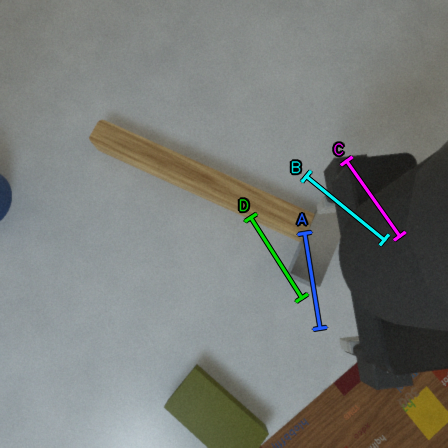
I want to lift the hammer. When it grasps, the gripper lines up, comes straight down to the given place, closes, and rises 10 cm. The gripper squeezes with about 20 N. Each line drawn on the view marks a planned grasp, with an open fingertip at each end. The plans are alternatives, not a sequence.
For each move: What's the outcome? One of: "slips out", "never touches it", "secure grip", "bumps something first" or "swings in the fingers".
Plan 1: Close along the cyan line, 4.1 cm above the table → never touches it
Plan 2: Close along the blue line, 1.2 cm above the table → bumps something first
